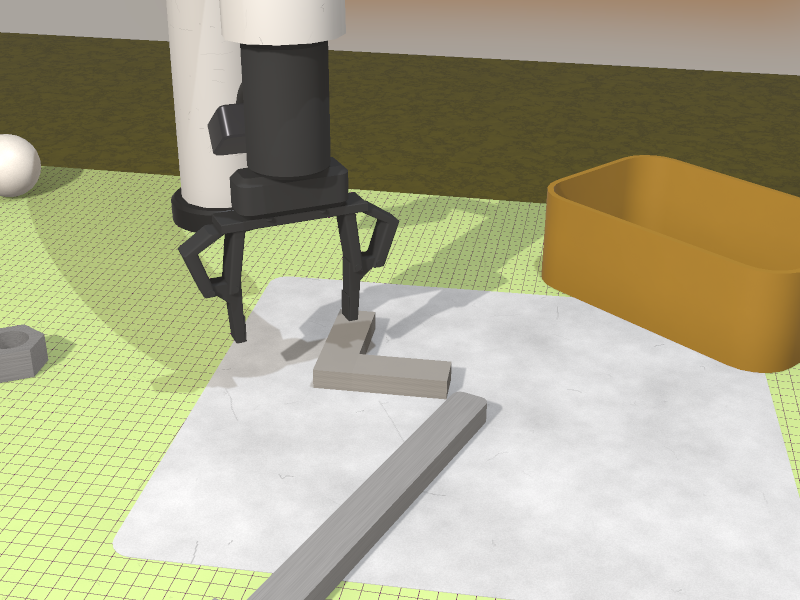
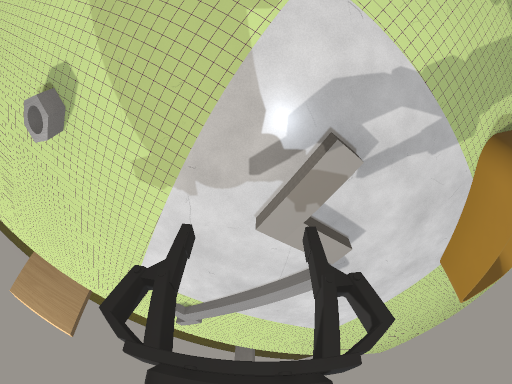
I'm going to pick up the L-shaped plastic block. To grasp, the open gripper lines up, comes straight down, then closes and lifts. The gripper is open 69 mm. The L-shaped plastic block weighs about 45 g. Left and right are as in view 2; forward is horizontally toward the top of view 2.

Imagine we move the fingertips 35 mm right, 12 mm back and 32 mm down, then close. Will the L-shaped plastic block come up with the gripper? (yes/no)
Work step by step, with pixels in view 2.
Open fingertips: [250, 213] and [337, 213]
Their height above the table: 3 mm
Way in: clear.
The fingers overlap it by 10 mm from their tips.
Width at the pads: 34 mm
Once gripped, the pads press on it about 25° from head-on.
Weight: about 45 g
Center of mass: [311, 215], 19 mm horizontally from the middle of where it's gripped
The pads can hold that.
Answer: yes
